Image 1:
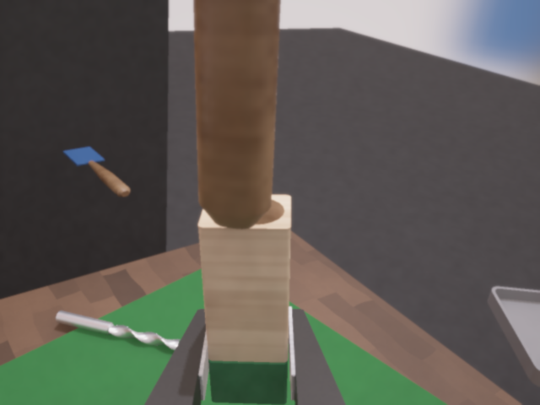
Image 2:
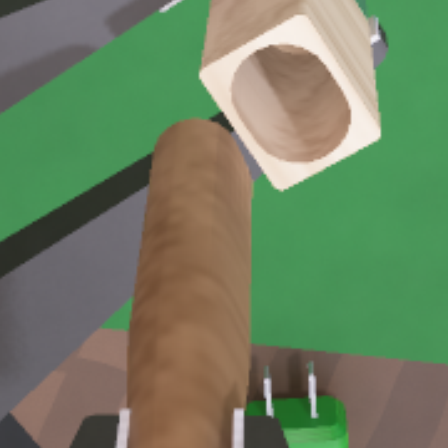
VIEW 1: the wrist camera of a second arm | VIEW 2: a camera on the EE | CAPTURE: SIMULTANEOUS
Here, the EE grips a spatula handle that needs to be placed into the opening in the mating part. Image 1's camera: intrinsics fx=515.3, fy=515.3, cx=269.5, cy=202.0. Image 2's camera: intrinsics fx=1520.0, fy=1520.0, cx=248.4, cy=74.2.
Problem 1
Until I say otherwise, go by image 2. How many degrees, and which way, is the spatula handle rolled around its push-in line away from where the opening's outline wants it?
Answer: 9° clockwise.
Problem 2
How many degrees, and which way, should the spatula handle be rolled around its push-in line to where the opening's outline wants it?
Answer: 9° counterclockwise.
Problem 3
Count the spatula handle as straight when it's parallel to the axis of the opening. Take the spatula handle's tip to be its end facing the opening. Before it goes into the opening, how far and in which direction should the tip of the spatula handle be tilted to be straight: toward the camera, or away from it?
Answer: 2° away from the camera
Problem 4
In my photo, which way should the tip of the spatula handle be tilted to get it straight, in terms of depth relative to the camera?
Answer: Away from the camera
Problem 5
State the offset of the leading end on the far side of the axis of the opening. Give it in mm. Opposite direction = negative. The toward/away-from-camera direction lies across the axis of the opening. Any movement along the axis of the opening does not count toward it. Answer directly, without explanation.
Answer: 5.5
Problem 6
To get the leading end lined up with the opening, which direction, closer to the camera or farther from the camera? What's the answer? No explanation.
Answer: closer
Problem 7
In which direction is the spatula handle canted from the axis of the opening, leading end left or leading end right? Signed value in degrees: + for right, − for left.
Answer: -1
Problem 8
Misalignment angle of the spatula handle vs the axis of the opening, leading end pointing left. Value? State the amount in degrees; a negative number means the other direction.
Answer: 1
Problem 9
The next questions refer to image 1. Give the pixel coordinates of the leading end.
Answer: (235, 220)
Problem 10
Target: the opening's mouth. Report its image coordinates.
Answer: (246, 210)
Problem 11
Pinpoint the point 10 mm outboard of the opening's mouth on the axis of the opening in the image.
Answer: (245, 167)
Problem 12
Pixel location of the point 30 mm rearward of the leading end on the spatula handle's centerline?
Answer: (236, 61)
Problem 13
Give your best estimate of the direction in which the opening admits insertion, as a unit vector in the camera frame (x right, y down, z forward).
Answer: [0.00, 0.89, 0.46]
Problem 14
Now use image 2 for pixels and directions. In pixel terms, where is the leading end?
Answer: (204, 153)
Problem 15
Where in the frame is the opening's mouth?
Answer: (290, 104)
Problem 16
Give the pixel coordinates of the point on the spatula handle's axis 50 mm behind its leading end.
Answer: (184, 419)
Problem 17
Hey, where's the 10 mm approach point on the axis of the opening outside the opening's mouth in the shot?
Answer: (290, 140)
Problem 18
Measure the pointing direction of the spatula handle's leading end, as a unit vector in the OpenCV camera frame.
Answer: [0.01, -0.42, 0.91]
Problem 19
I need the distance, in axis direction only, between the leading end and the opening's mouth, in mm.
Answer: 3.8 mm
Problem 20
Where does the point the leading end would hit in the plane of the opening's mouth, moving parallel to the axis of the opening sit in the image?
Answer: (206, 139)
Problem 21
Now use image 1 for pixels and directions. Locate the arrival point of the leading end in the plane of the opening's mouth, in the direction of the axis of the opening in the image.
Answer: (235, 237)
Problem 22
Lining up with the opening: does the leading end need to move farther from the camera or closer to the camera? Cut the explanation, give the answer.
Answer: farther
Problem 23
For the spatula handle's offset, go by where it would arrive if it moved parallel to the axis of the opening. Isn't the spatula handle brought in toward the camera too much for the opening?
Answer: Yes
